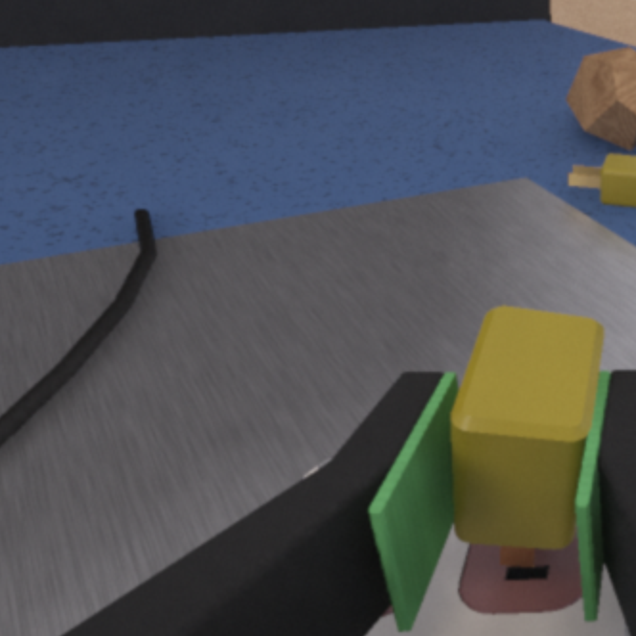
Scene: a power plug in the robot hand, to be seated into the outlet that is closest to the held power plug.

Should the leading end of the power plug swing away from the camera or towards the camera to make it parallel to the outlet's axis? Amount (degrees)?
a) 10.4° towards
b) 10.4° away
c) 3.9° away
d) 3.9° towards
a
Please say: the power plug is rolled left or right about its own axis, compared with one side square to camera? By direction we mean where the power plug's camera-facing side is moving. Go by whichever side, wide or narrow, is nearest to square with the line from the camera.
left
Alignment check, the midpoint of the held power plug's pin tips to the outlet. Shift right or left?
right
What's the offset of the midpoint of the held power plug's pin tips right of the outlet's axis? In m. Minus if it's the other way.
-0.0016
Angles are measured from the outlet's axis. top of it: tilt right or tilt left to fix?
left
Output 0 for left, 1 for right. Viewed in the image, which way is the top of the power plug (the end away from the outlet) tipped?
1
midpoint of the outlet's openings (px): (531, 547)
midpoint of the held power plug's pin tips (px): (522, 535)
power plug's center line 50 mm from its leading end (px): (535, 363)
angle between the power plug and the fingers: 75.8°
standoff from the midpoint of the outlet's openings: 0.0029 m
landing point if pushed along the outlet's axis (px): (523, 545)
